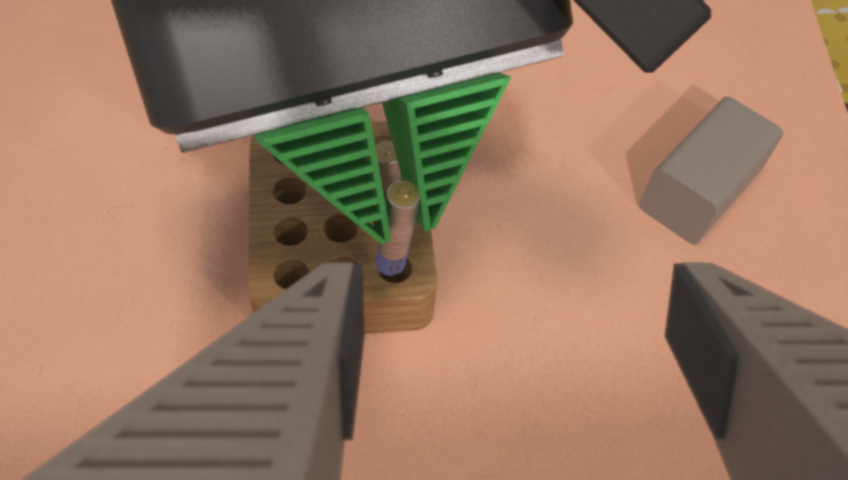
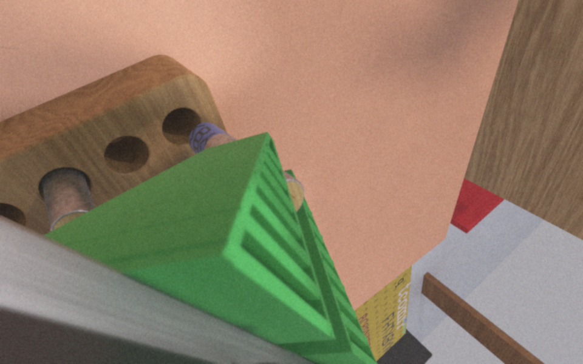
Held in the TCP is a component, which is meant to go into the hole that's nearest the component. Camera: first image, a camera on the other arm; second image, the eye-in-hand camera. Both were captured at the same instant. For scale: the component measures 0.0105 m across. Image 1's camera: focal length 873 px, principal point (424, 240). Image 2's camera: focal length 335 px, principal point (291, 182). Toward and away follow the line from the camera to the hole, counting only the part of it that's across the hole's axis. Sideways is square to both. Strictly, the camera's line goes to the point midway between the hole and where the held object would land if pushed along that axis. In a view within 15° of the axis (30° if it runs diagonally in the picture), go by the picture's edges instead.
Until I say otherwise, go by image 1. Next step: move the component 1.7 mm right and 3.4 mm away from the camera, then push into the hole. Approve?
Not yet. Tilt the component's tail end 5° left, pivoting on its tip. Then make that move, and slide it straight in.
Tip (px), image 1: (390, 262)
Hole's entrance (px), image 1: (394, 267)
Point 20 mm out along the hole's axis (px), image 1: (395, 237)
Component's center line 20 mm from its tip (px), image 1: (395, 233)
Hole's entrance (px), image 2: (182, 127)
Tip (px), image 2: (204, 138)
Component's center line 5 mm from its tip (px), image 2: (211, 143)
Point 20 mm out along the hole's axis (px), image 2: (208, 153)
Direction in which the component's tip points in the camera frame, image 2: [-0.59, -0.40, 0.70]
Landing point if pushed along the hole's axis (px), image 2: (193, 127)
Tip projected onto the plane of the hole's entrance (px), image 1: (389, 275)

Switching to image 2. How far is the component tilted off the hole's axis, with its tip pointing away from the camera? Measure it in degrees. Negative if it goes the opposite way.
4
